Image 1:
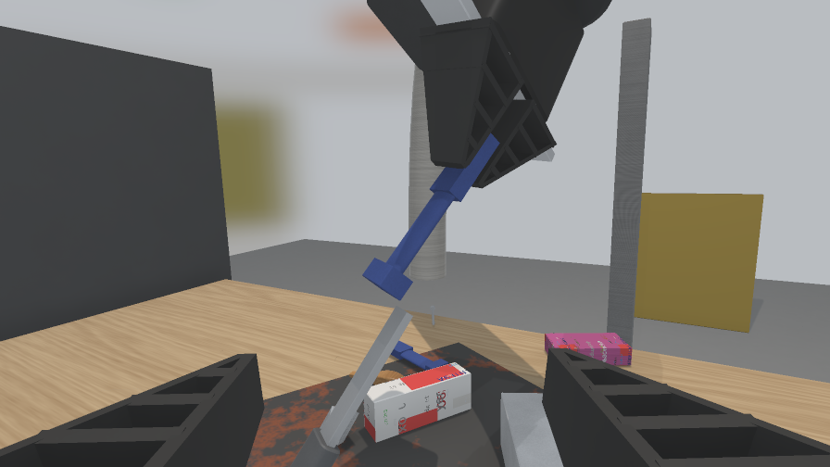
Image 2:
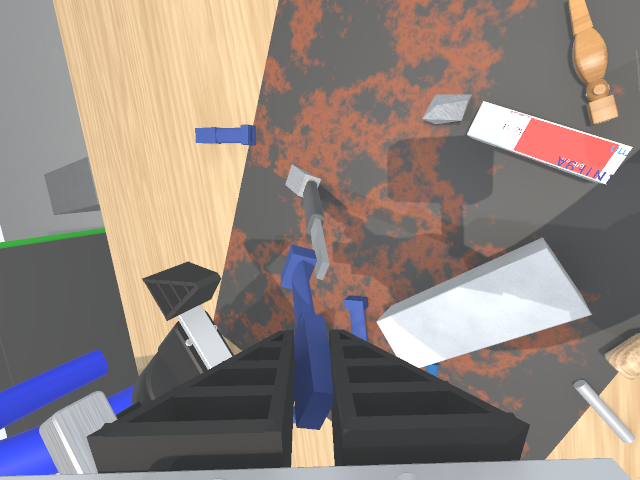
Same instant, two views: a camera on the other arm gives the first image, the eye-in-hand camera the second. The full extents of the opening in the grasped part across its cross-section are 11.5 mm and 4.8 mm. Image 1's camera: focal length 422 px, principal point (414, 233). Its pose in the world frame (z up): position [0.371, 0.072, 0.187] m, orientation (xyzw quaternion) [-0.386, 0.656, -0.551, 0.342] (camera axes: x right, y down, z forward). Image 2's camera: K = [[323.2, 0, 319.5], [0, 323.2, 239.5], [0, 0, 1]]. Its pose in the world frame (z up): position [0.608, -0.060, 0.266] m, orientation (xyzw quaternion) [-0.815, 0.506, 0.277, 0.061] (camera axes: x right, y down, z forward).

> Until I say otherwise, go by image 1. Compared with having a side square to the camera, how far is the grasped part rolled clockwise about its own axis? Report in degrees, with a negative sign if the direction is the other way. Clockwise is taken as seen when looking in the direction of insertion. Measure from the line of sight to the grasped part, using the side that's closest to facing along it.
-28

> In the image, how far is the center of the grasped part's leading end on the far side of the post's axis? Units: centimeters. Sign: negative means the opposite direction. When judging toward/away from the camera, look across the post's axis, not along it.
-0.5

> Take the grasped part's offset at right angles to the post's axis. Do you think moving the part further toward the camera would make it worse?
Yes

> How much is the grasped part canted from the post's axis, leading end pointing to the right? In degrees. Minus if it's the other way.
-3

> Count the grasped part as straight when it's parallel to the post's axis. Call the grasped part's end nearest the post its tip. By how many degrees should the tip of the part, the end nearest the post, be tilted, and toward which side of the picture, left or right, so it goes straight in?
3° to the right

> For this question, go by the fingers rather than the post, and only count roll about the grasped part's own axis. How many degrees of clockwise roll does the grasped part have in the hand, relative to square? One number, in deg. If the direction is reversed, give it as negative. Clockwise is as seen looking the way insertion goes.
19

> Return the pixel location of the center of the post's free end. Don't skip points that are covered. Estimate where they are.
(404, 310)

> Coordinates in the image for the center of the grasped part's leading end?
(380, 287)

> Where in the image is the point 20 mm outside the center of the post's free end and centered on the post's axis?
(428, 271)

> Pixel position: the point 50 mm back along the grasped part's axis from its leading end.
(445, 193)

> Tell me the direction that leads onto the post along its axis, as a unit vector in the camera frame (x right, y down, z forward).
[-0.52, 0.84, -0.15]

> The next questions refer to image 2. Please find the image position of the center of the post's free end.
(322, 271)

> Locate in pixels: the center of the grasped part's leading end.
(297, 263)

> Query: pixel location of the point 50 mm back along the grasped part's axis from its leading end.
(306, 332)

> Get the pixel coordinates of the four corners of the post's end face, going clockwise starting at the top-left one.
(322, 261), (329, 263), (322, 280), (315, 278)

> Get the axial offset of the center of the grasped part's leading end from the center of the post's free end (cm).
0.3 cm

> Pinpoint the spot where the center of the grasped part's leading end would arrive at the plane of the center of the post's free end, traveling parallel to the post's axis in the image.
(297, 260)

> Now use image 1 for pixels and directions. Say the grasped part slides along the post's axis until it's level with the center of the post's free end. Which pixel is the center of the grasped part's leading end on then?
(376, 293)

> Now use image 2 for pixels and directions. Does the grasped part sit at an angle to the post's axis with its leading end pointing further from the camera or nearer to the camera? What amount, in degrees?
nearer, 1°
